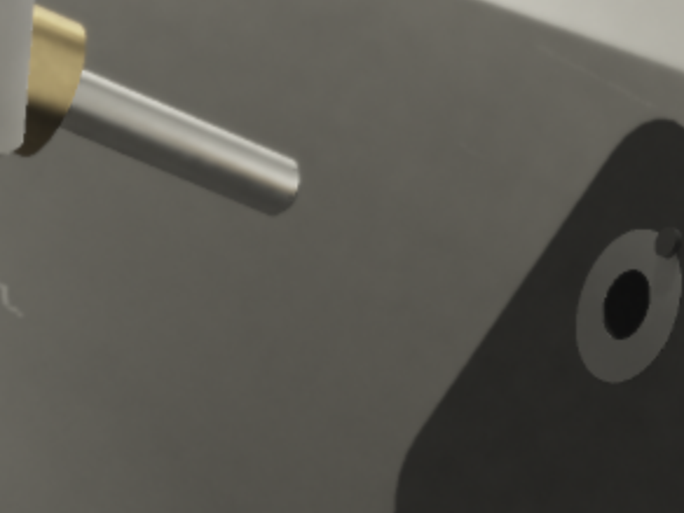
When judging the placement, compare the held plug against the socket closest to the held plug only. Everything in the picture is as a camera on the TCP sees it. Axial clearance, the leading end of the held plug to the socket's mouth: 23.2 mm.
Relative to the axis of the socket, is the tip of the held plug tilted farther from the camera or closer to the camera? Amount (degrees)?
12 deg farther
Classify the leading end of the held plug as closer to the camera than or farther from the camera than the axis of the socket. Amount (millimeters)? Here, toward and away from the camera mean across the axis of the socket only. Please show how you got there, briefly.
Tip at [287, 190], socket at [626, 304]
Gap along the axis ≈ 23.2 mm
Pushed straight in, it lands at [618, 322]
Its miss has a component of 1.5 px farther from the camera
Scale that way ≈ 9.42 px/mm
Offset = 1.5 / 9.42 = 0.2 mm
Answer: 0.2 mm farther
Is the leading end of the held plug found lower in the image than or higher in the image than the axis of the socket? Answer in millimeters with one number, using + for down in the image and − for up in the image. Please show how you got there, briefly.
Tip at [287, 190], socket at [626, 304]
Gap along the axis ≈ 23.2 mm
Pushed straight in, it lands at [618, 322]
Its miss has a component of 19.5 px down in the image
Scale that way ≈ 15.29 px/mm
Offset = 19.5 / 15.29 = 1.3 mm
Answer: 1.3
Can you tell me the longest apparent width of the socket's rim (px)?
72
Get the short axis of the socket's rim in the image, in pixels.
45
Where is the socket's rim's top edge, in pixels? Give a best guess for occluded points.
[638, 270]
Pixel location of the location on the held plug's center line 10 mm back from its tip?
[157, 135]
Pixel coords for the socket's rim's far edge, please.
[606, 296]
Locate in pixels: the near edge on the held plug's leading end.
[298, 195]
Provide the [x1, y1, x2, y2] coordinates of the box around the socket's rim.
[603, 269, 651, 340]
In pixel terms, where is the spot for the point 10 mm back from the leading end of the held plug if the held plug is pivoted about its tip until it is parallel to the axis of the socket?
[146, 134]
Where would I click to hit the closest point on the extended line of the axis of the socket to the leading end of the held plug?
[294, 172]
